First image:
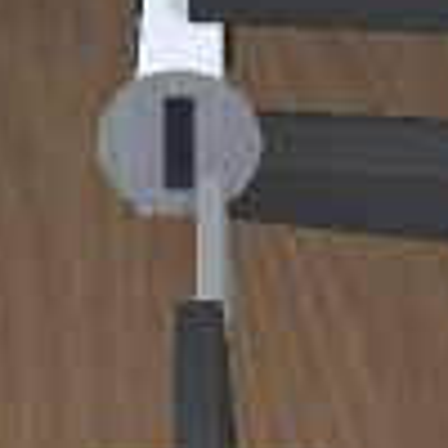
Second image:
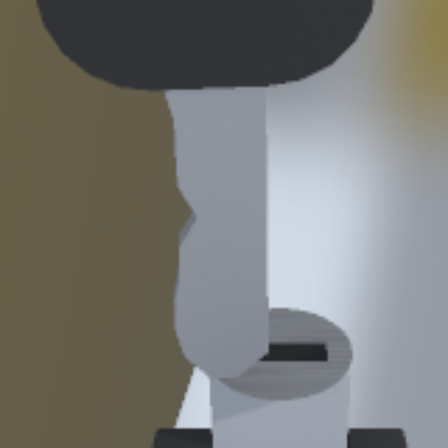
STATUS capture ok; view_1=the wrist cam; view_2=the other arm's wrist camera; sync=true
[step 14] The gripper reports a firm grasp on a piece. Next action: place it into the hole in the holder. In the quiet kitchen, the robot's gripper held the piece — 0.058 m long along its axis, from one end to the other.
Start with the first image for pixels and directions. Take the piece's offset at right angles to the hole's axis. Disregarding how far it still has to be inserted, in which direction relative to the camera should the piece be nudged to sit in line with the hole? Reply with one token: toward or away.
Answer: toward

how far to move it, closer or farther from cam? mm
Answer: closer, 6 mm

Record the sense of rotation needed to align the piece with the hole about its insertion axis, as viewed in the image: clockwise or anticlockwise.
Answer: clockwise

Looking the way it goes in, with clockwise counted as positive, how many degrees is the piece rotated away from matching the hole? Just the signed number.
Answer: -5

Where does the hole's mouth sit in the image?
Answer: (179, 144)

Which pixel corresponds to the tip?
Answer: (214, 200)

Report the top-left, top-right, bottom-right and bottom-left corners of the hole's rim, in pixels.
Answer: (163, 96), (195, 96), (195, 191), (164, 190)

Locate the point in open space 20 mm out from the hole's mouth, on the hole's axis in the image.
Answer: (175, 260)

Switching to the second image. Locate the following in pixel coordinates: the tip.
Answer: (223, 371)

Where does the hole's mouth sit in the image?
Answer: (280, 352)

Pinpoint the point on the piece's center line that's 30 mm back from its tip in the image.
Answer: (212, 95)

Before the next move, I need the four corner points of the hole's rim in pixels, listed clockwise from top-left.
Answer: (233, 343), (326, 343), (327, 361), (232, 361)

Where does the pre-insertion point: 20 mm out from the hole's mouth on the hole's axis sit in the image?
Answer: (280, 182)

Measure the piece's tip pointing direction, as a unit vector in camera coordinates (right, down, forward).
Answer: [0.00, 0.77, 0.64]

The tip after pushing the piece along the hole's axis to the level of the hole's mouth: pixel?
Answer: (223, 372)

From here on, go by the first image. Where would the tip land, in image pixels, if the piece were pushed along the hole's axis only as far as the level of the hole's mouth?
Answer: (214, 199)
